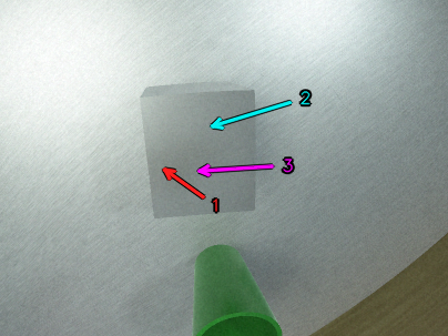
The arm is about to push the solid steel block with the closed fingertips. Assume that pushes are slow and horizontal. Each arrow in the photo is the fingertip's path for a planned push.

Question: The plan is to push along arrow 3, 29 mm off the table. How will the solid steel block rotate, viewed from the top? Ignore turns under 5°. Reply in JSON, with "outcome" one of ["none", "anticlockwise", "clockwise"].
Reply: {"outcome": "clockwise"}
